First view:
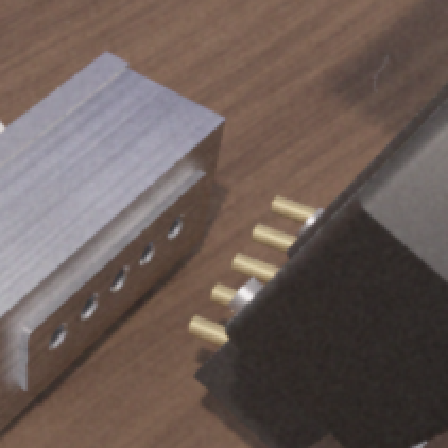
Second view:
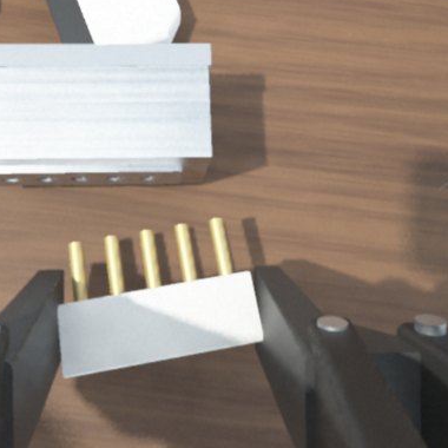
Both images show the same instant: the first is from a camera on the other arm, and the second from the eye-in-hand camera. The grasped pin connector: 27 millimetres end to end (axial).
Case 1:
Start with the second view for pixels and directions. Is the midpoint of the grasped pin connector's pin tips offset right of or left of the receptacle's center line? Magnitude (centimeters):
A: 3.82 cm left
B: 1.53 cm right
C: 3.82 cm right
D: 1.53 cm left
B
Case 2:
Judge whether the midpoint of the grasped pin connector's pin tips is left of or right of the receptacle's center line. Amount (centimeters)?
right, 1.53 cm
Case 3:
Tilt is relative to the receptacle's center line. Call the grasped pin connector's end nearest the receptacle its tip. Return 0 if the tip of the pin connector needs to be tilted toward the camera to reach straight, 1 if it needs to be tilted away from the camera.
0
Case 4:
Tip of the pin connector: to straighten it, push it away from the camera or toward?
Toward
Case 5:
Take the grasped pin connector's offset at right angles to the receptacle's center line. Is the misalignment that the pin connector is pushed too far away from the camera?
No
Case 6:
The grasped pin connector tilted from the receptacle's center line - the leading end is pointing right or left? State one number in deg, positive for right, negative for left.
-8
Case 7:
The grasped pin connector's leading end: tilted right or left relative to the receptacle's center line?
left
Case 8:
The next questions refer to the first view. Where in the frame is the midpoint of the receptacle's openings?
x=119, y=279
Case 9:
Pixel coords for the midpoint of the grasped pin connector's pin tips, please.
x=235, y=261
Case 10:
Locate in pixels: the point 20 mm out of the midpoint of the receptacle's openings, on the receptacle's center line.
x=222, y=343
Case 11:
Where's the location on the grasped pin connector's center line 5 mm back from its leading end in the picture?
x=264, y=272
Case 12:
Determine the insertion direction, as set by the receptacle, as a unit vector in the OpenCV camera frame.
[-0.73, -0.48, 0.48]
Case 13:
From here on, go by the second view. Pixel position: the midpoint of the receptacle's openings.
x=80, y=179
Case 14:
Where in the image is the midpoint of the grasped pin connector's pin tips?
x=146, y=231
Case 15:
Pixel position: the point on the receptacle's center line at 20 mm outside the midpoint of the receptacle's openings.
x=76, y=268
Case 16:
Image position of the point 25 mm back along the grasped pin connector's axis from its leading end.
x=163, y=350
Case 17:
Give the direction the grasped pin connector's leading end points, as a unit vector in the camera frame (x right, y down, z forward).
[-0.17, -0.91, 0.38]
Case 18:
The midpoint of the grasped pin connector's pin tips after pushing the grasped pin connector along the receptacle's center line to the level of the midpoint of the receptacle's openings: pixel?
x=146, y=177
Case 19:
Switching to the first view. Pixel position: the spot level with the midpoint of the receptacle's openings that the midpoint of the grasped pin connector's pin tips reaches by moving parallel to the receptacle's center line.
x=174, y=226
